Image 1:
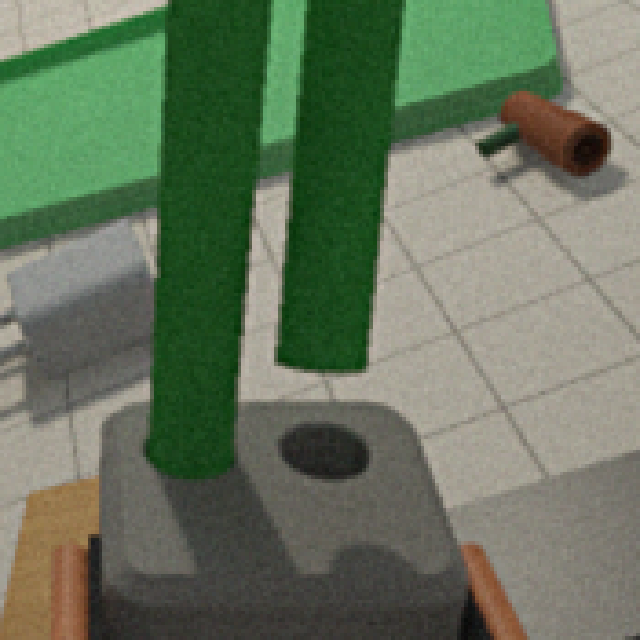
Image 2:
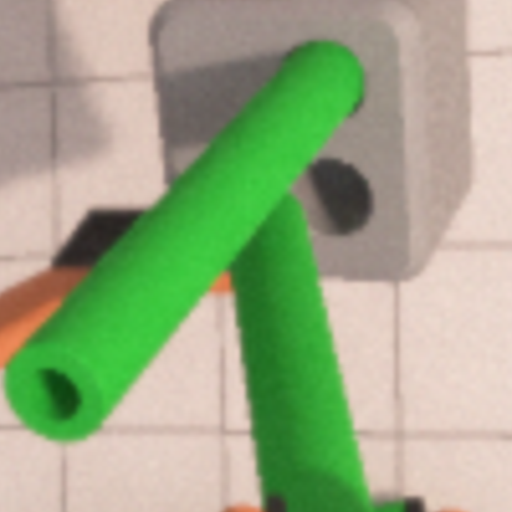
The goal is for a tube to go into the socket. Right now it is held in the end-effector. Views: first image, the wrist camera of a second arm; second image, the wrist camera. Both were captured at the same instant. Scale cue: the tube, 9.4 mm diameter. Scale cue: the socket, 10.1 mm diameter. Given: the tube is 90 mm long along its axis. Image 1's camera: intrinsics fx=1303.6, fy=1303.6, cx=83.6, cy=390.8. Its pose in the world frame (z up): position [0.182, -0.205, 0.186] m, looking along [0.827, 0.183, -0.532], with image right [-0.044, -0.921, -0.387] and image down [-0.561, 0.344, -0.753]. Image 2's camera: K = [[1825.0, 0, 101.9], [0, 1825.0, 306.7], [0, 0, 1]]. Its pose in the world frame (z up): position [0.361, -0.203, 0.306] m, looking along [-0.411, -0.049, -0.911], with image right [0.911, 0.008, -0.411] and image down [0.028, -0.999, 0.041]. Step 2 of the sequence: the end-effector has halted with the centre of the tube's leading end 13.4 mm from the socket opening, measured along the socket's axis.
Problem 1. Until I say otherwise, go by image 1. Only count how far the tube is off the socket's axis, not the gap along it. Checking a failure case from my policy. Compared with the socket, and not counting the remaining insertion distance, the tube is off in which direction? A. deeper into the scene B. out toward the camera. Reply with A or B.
B

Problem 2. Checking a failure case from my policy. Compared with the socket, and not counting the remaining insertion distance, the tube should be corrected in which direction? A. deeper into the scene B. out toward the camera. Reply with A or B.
A
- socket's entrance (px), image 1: (325, 450)

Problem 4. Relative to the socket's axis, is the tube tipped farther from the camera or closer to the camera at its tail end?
farther
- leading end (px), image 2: (263, 221)
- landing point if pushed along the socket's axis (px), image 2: (298, 178)
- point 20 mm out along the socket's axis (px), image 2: (279, 267)
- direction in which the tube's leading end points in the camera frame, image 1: [-0.06, 0.98, 0.20]

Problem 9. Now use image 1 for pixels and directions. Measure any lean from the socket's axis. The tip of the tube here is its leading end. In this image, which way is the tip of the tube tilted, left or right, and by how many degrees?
Right, 2 degrees

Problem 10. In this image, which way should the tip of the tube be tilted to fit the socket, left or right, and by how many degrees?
Left, 2 degrees
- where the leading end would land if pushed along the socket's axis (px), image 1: (307, 471)
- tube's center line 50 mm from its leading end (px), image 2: (307, 459)
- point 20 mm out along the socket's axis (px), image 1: (347, 290)
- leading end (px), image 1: (320, 365)
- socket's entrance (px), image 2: (330, 199)
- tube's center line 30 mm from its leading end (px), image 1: (349, 59)

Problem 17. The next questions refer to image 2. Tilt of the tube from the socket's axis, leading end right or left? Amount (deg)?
left, 22°

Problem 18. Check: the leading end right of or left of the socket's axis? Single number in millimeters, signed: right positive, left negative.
-4

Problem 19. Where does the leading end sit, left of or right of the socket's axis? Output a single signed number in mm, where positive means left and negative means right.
4

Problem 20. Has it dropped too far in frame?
No
